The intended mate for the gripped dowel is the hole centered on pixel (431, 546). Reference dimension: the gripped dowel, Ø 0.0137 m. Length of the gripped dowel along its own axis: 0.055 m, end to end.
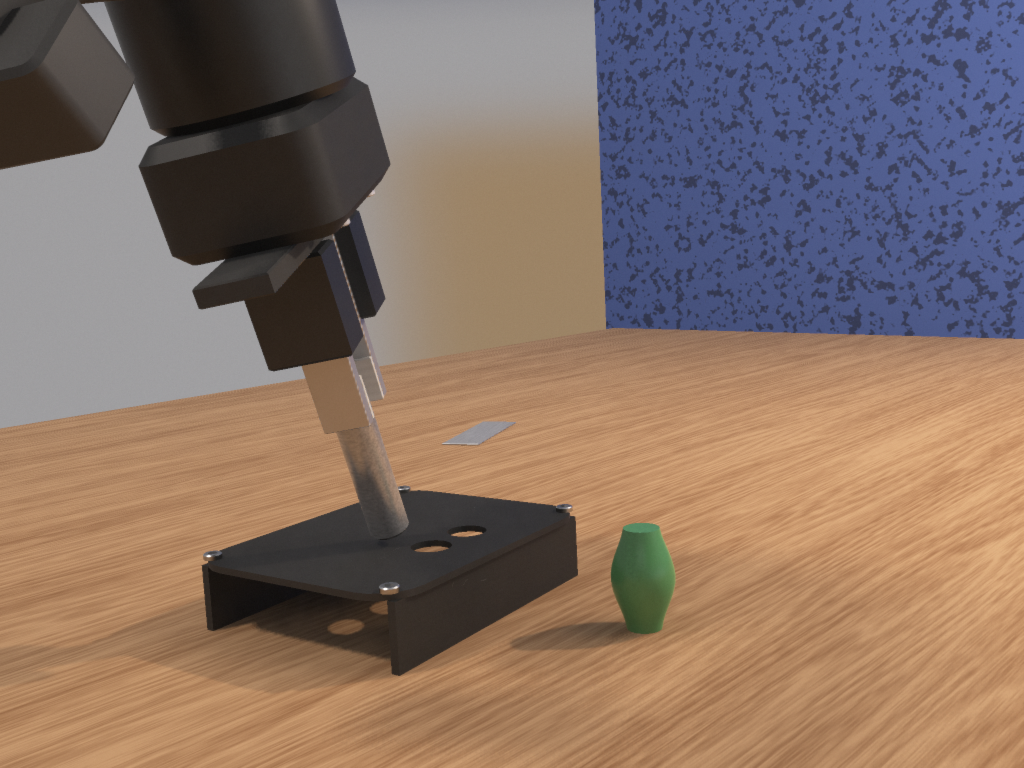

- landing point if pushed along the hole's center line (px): [391, 542]
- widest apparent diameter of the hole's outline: 41 px
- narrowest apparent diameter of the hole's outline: 12 px
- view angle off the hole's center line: 74 degrees
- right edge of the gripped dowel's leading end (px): [406, 526]
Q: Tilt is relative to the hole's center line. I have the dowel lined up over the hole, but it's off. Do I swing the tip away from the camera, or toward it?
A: Toward the camera.
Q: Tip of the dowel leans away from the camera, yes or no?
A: Yes
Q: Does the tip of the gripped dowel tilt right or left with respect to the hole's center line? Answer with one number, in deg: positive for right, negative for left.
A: +13
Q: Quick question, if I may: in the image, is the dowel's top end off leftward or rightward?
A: It is off 13° leftward.
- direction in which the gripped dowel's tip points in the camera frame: [0.24, 0.90, 0.37]
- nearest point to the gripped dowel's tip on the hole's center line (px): [430, 534]
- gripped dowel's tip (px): [390, 531]
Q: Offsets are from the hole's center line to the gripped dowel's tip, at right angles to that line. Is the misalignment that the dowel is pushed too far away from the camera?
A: Yes
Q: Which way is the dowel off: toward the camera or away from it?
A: Away from the camera, 8.1 mm.
